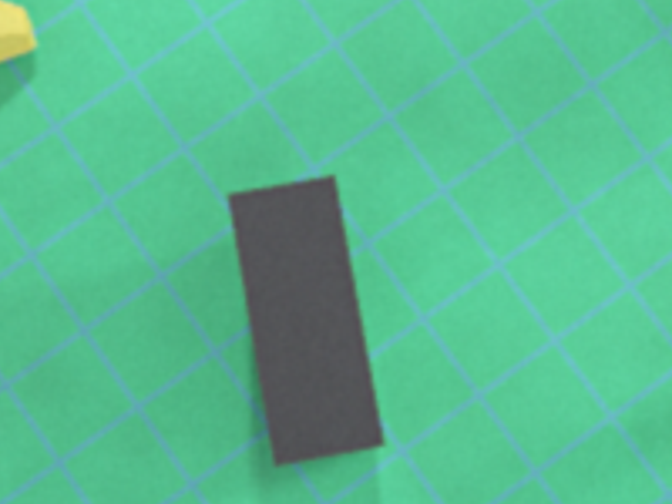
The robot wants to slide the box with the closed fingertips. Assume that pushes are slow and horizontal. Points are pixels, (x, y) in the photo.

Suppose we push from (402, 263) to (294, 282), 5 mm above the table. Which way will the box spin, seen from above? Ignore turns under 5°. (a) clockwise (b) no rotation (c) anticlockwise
c
